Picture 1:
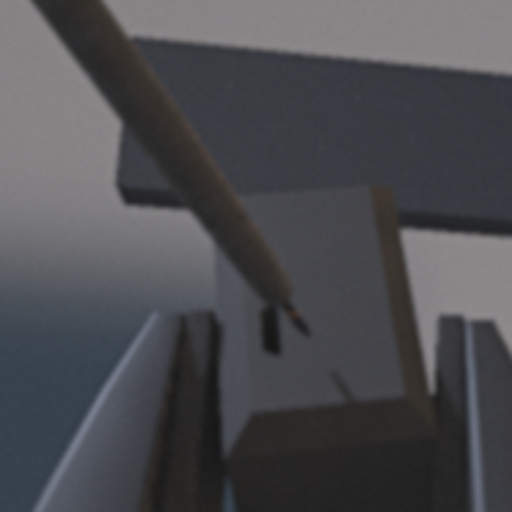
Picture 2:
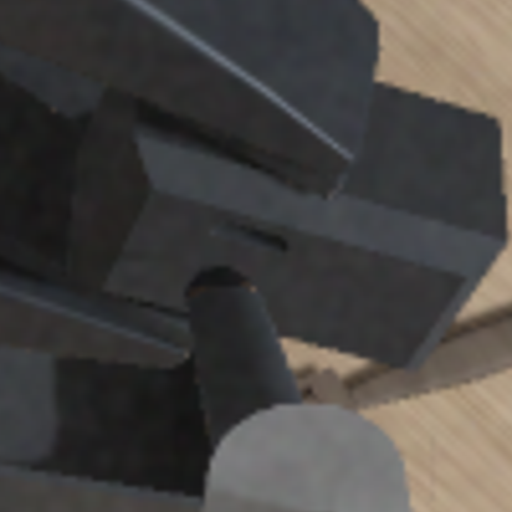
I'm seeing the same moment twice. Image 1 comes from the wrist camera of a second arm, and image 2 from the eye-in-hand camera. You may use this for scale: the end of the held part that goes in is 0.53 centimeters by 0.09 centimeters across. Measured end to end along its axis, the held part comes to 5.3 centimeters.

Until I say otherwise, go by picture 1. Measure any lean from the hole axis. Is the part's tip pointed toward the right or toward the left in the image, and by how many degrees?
Toward the right, 22.0°
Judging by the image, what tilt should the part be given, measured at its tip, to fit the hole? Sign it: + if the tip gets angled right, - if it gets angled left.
-22.0°
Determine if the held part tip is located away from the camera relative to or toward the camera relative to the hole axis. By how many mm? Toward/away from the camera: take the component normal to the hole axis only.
toward, 2 mm
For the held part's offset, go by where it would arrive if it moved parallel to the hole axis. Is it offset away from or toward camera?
Toward
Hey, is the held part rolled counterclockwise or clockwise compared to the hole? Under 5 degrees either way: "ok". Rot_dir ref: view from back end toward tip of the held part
counterclockwise
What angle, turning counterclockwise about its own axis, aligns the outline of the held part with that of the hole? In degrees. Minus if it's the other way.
-19.6
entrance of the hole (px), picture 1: (271, 329)
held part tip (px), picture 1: (303, 328)
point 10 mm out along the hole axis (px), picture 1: (259, 239)
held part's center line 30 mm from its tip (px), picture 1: (90, 32)
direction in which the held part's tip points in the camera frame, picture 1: [0.32, 0.57, 0.76]
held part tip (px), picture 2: (215, 270)
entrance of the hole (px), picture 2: (252, 237)
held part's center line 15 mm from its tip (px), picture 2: (243, 369)
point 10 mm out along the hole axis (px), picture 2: (250, 338)
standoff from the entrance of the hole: 2 mm
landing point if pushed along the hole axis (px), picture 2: (216, 252)
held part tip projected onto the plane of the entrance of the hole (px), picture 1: (304, 343)
